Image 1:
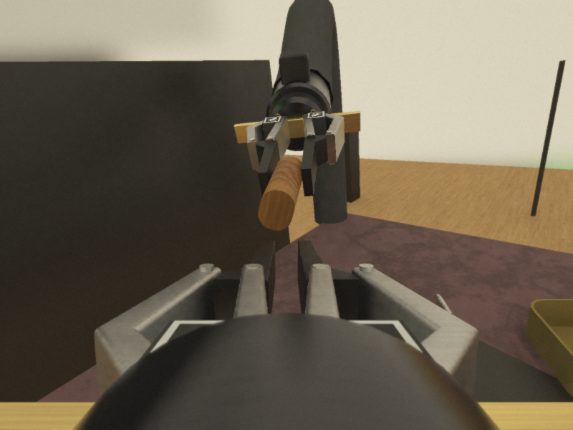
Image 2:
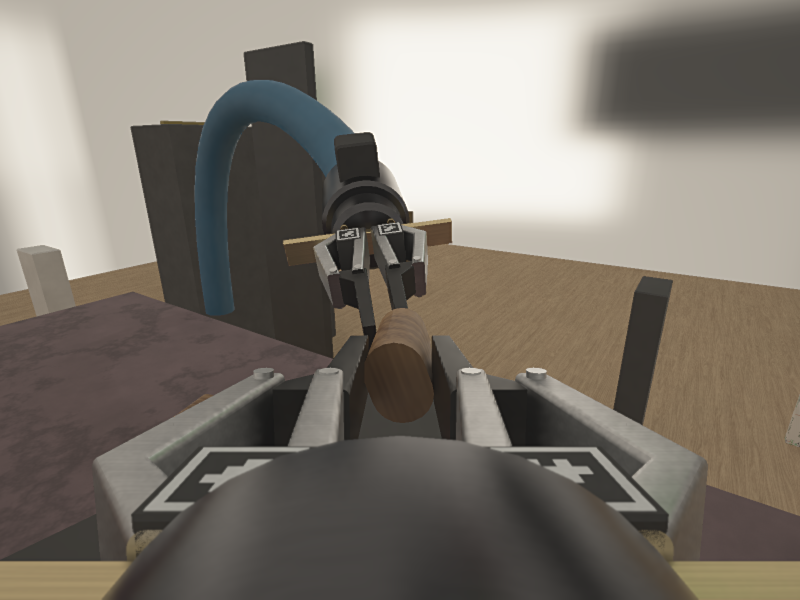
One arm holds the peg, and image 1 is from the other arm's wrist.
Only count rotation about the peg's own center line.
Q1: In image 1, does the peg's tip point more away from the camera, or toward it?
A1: toward
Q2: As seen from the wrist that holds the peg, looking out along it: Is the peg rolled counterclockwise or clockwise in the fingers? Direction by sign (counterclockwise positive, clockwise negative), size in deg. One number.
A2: 20
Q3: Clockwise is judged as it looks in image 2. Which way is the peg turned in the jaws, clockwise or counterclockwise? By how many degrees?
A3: counterclockwise, 20°
